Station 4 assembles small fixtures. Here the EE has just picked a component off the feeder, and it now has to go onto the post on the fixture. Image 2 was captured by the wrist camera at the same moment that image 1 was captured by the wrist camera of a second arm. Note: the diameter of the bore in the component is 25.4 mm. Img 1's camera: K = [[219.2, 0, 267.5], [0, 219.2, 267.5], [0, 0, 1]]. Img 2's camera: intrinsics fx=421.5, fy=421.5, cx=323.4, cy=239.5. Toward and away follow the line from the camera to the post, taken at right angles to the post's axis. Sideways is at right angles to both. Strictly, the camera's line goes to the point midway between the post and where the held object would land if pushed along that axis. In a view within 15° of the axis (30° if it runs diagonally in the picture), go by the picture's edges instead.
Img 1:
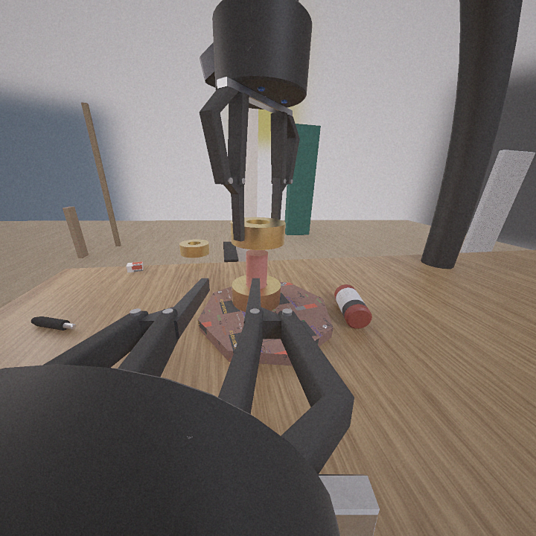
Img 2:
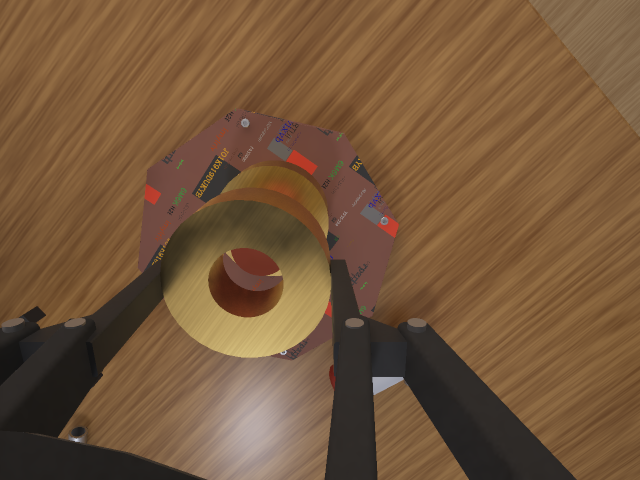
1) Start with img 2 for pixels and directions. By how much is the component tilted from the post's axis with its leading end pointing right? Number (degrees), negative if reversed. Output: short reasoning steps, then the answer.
Leading end at [255, 260]
20 mm back along its center line: [246, 281]
If it were straight, that would be at [246, 281]
The difference has a component of 0.0 px left
At about 2.96 px/mm, that's 0.0 / 2.96 = 0.0 mm
Its tail end leans asin(0.0 / 20) = 0° that way
Final answer: 0
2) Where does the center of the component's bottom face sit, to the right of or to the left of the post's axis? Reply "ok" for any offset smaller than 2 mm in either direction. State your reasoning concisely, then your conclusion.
Leading end at [255, 260], post at [260, 248]
Gap along the axis ≈ 12.2 mm
Pushed straight on, it lands at [260, 250]
Its miss has a component of 1.1 px right
Scale that way ≈ 2.44 px/mm
Offset = 1.1 / 2.44 = 0.5 mm
Final answer: ok
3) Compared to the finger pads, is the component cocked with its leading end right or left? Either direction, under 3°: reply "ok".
ok
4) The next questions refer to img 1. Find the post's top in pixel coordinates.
[257, 252]
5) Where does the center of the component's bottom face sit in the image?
[257, 242]
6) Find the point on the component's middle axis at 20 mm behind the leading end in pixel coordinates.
[258, 223]
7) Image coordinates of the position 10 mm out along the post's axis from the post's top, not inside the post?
[257, 243]
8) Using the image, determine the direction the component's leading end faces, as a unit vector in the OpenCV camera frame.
[-0.03, 0.92, 0.38]
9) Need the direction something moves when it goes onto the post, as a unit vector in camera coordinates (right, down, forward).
[-0.03, 0.92, 0.38]
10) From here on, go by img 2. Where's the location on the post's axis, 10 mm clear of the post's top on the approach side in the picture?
[256, 256]
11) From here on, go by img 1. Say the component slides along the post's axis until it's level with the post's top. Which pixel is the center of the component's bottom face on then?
[257, 252]
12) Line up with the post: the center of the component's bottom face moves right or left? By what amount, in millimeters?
left, 0.8 mm
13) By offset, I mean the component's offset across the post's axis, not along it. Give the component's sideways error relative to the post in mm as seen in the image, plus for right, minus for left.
+0.8 mm
